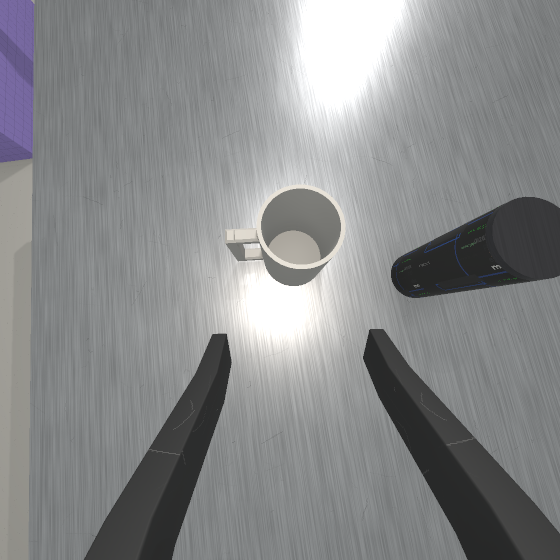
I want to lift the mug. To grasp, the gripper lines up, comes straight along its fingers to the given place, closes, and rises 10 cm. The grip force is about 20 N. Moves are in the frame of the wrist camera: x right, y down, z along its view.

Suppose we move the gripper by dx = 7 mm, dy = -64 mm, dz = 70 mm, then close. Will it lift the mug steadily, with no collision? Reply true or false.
true
